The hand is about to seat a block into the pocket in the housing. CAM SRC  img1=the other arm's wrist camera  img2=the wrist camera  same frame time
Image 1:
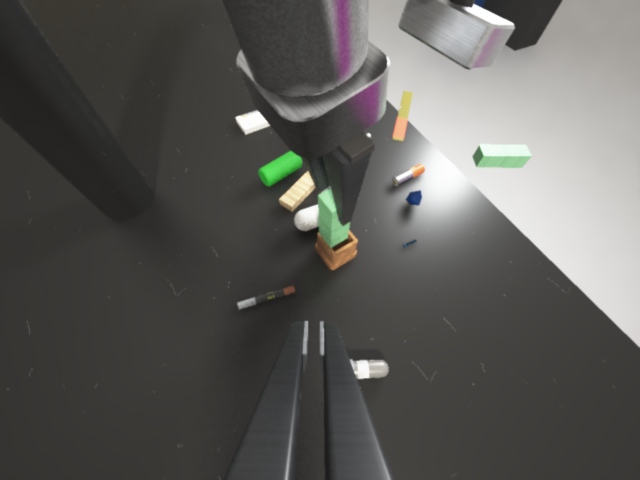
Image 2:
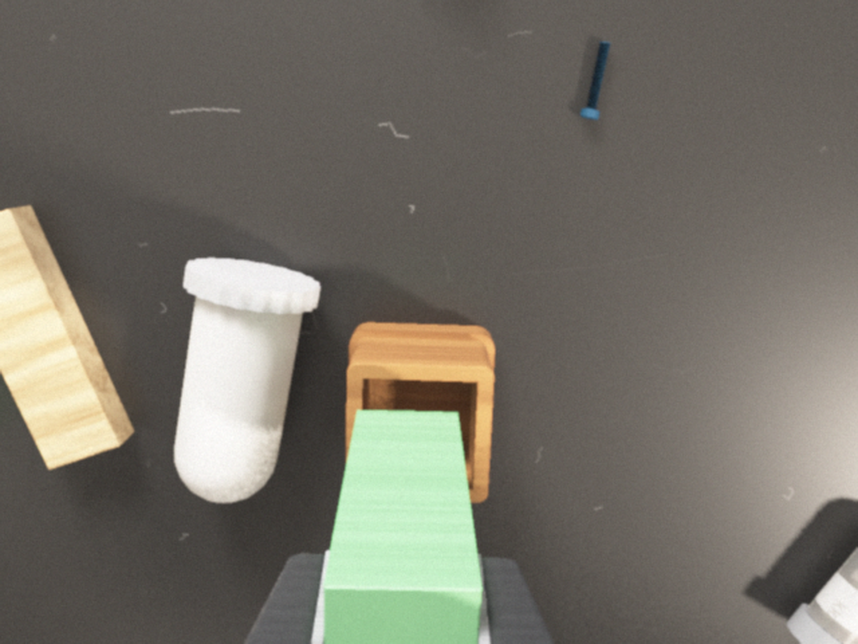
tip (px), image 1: (333, 235)
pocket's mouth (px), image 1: (337, 237)
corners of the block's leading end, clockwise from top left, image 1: (318, 233), (335, 223), (347, 238), (330, 248)
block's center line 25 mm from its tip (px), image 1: (333, 223)
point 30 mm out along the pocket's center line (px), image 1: (339, 222)
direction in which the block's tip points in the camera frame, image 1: [0.00, 0.47, 0.88]
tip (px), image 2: (406, 456)
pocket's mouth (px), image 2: (418, 434)
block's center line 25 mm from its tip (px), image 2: (404, 508)
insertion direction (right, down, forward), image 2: [0.01, -0.23, 0.97]
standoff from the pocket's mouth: 4 mm
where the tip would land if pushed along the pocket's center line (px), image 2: (406, 450)
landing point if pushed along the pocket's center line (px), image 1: (333, 237)
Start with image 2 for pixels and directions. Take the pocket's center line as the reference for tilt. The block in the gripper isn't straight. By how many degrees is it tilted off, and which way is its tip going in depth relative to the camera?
2°, tip toward the camera
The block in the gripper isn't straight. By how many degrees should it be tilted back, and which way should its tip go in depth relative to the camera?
2°, tip away from the camera
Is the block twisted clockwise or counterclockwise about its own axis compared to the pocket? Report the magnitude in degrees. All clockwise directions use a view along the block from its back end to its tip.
0°
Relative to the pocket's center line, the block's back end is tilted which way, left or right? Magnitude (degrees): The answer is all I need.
1° right
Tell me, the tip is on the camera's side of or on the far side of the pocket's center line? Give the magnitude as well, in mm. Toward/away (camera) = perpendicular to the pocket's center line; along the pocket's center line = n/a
4 mm to the far side
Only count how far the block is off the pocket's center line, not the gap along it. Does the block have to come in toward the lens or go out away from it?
in
